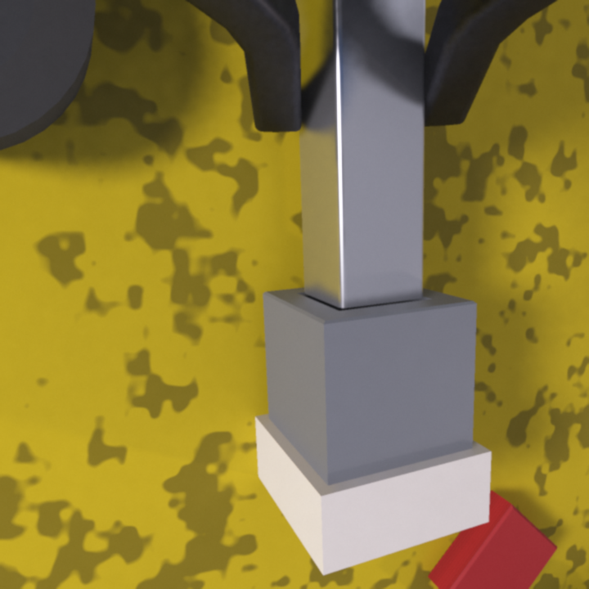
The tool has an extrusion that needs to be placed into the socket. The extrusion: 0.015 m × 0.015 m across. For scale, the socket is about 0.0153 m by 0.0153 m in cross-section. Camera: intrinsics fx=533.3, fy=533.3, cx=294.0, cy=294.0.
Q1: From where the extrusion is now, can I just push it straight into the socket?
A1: Yes. It's lined up and straight, so guide it straight in.
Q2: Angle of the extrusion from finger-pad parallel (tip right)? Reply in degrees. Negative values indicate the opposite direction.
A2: 0
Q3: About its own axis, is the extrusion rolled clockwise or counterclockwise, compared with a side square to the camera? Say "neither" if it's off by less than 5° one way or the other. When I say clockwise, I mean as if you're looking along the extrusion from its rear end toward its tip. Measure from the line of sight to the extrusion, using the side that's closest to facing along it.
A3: Counterclockwise
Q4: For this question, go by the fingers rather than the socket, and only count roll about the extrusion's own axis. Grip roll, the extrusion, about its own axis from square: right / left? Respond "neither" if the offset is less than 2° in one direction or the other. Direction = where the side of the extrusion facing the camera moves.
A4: Right
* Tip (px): (361, 295)
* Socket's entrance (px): (361, 295)
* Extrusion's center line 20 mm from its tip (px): (359, 172)
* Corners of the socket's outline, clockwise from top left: (301, 293), (377, 284), (427, 298), (340, 309)
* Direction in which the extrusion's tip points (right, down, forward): [0.04, 0.98, 0.19]
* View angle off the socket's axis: 79°
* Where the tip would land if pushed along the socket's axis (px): (361, 295)
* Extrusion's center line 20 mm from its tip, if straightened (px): (359, 172)
